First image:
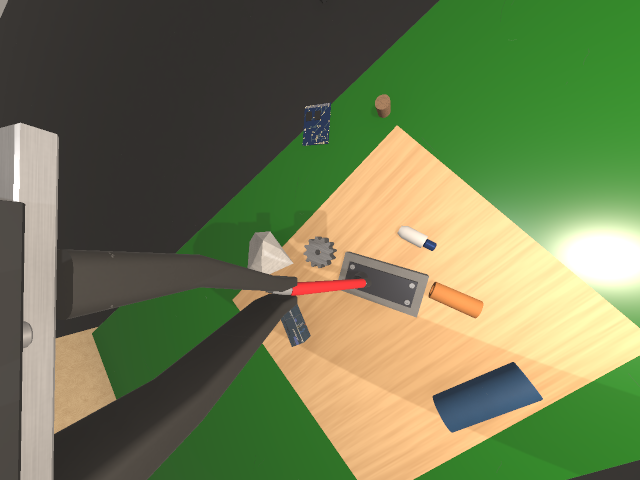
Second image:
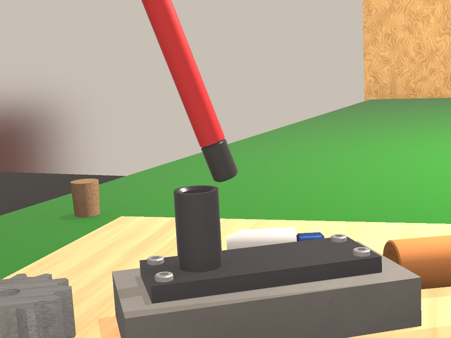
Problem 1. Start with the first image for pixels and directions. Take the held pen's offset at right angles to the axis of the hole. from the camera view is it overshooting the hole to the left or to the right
to the right
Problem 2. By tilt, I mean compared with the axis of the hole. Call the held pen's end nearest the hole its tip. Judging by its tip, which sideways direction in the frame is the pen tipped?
Right
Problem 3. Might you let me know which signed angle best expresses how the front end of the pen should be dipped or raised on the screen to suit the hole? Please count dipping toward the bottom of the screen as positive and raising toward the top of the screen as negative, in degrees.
-6°
